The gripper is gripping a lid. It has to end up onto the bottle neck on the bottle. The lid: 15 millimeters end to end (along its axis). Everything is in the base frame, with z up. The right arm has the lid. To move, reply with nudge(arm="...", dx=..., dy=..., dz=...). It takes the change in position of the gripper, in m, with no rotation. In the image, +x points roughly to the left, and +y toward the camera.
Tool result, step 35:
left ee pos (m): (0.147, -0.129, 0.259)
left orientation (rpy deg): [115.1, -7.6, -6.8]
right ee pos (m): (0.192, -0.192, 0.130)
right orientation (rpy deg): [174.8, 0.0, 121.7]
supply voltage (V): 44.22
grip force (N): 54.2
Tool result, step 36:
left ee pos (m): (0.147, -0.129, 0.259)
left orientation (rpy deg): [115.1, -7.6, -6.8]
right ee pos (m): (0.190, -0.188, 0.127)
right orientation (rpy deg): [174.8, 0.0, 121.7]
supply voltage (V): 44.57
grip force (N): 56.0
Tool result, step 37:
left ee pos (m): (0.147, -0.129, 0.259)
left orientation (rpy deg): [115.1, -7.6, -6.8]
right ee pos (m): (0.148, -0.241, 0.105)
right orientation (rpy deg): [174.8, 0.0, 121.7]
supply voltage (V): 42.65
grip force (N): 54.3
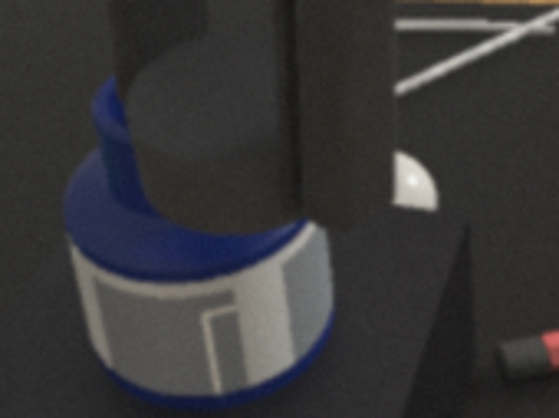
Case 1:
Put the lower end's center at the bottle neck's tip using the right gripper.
nudge(arm="right", dx=0.010, dy=-0.030, dz=-0.003)

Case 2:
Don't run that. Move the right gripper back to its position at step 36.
nudge(arm="right", dx=0.042, dy=0.053, dz=0.022)

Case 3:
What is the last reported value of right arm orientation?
[174.8, 0.0, 121.7]

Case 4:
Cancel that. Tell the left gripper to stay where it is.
nudge(arm="left", dx=0.000, dy=0.000, dz=0.000)
